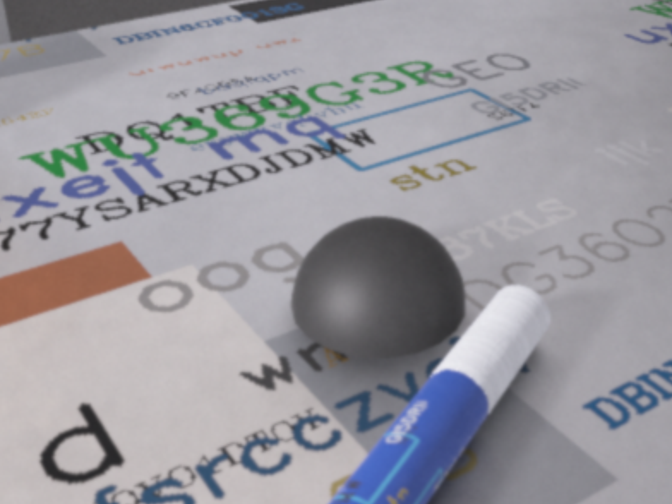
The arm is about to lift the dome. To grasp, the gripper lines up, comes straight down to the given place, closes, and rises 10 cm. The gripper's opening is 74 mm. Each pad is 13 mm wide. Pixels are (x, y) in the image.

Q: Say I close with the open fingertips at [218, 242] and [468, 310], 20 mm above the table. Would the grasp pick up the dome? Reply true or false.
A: false
